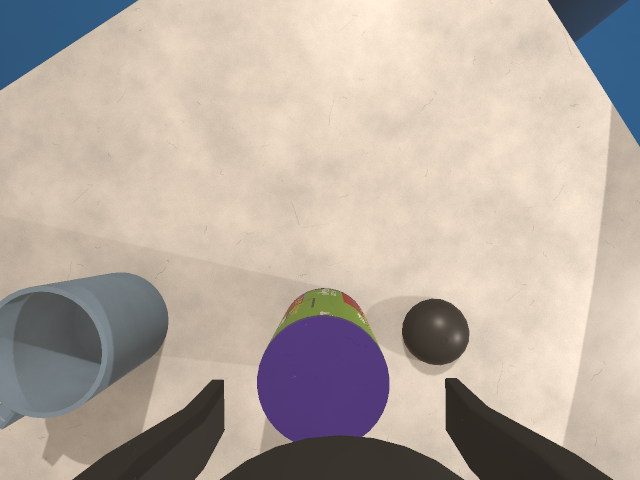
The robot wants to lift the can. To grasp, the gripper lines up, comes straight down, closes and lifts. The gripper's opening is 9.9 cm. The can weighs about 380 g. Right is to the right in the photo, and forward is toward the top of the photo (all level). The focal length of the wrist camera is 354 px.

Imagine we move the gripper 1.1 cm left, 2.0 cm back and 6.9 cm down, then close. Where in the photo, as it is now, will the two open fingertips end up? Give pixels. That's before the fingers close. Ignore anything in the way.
(239, 385) and (392, 384)

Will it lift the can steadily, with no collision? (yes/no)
yes
